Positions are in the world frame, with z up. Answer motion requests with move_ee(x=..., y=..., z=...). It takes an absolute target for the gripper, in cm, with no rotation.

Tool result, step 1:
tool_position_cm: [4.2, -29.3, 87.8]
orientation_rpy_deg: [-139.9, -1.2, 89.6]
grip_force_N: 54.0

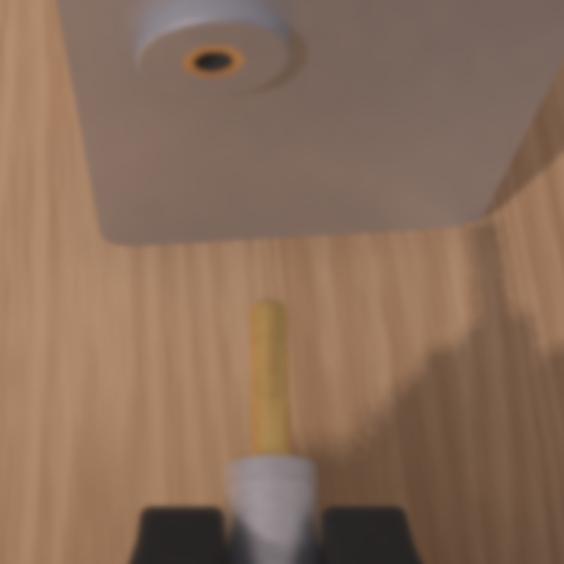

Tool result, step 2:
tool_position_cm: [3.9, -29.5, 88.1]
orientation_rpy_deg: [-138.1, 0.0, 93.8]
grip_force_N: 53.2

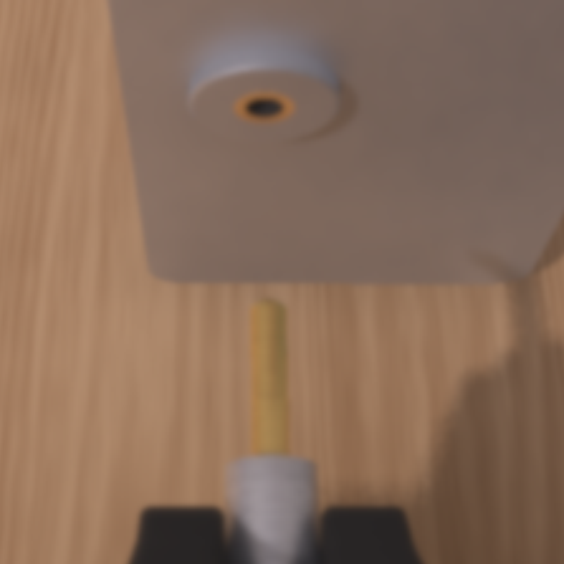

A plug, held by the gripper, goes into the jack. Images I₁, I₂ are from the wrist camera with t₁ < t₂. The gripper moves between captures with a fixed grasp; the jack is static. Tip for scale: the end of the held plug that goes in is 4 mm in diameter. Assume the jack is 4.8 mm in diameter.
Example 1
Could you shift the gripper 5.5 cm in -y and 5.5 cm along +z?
move_ee(x=3.9, y=-35.0, z=93.6)
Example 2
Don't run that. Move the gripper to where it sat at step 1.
move_ee(x=4.2, y=-29.3, z=87.8)
